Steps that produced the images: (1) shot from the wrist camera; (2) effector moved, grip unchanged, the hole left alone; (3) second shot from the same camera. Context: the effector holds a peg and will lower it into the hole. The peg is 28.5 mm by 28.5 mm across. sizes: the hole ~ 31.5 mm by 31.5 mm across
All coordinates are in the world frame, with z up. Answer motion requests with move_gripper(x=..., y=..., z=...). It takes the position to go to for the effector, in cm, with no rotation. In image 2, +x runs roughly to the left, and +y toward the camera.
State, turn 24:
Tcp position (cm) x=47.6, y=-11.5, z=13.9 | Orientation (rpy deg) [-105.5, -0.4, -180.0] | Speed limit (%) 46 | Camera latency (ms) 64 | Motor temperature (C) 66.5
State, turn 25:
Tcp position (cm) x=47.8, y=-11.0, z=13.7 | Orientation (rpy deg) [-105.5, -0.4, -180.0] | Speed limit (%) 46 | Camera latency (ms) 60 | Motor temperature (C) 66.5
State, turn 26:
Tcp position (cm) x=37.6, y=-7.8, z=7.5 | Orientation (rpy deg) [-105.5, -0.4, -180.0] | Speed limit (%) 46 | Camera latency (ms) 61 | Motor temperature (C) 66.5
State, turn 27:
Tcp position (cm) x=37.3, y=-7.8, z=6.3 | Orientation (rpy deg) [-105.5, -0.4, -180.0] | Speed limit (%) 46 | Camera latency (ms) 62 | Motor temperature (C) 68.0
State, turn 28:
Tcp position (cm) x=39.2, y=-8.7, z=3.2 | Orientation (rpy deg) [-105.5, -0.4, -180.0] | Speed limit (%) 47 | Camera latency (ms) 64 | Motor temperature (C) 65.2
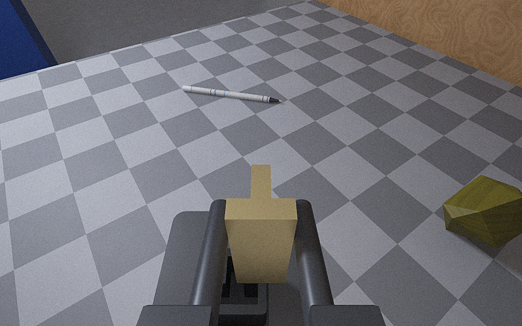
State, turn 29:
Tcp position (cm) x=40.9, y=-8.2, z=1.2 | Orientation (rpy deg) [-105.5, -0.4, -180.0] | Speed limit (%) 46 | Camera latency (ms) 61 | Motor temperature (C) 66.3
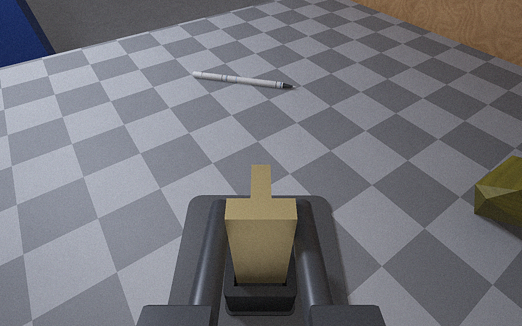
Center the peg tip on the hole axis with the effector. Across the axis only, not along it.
move_gripper(x=40.9, y=-8.2, z=1.2)

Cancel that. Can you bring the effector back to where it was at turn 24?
move_gripper(x=47.6, y=-11.5, z=13.9)
